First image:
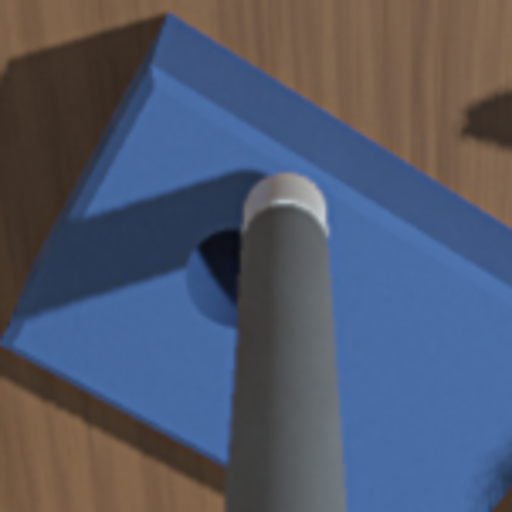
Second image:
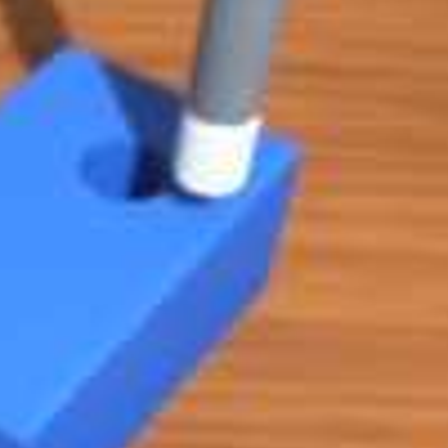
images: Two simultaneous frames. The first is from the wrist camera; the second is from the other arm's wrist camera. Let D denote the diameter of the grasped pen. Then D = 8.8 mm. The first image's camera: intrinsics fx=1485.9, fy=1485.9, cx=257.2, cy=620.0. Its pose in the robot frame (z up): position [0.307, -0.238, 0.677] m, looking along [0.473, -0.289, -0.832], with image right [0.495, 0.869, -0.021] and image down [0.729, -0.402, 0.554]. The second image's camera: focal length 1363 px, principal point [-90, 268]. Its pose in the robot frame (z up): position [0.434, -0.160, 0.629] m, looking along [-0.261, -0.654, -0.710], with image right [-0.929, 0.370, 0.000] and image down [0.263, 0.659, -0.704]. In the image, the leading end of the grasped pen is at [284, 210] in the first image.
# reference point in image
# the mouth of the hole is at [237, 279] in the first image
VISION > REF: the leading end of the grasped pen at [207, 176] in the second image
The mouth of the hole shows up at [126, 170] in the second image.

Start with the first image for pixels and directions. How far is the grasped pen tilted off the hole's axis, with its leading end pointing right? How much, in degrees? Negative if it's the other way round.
0
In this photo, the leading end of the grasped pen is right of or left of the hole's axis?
right
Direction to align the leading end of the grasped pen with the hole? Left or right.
left
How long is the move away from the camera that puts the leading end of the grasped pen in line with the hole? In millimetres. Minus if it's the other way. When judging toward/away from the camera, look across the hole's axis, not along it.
+10
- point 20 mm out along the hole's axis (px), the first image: [231, 348]
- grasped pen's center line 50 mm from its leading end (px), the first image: [284, 408]
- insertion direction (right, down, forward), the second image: [0.00, 0.70, 0.71]
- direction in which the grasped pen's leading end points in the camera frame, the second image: [0.00, 0.70, 0.71]
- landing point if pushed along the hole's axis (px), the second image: [201, 205]
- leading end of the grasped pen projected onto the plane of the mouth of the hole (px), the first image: [285, 196]
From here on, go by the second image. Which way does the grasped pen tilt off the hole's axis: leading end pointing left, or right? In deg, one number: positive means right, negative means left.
0
